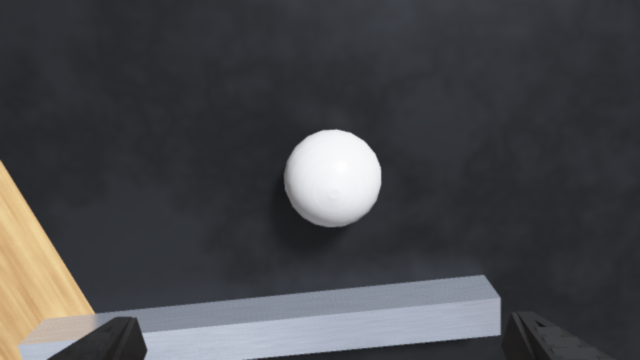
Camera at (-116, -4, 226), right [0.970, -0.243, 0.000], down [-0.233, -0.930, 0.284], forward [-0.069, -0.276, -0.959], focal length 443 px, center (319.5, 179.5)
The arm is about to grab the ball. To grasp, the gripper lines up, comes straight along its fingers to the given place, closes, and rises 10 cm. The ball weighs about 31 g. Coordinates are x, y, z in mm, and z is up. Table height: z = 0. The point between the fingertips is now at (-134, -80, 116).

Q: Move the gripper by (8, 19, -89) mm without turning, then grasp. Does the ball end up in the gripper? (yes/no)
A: yes

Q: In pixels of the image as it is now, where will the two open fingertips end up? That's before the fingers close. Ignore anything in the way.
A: (217, 180) and (441, 177)

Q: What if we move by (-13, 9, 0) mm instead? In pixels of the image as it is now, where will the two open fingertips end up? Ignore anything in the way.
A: (88, 318) and (455, 313)

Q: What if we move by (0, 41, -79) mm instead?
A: (179, 142) and (419, 139)

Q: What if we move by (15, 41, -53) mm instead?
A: (196, 148) and (475, 144)

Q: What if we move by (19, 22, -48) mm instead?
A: (218, 197) and (496, 193)
